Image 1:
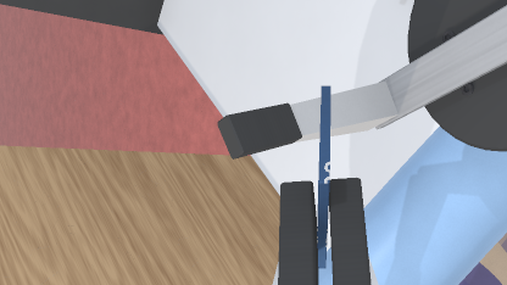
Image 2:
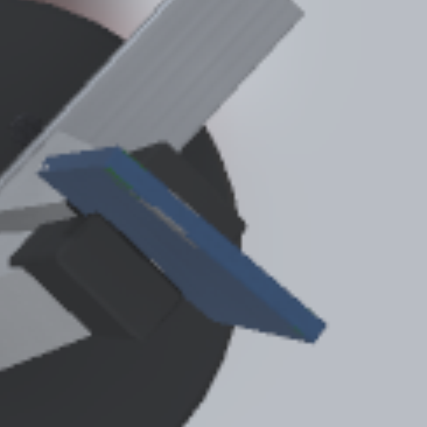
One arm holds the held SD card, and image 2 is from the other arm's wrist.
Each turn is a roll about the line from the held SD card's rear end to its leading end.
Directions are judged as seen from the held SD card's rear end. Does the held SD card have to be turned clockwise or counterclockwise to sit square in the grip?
counterclockwise
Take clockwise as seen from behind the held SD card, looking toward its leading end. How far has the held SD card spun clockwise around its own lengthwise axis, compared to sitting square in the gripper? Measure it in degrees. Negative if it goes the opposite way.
5
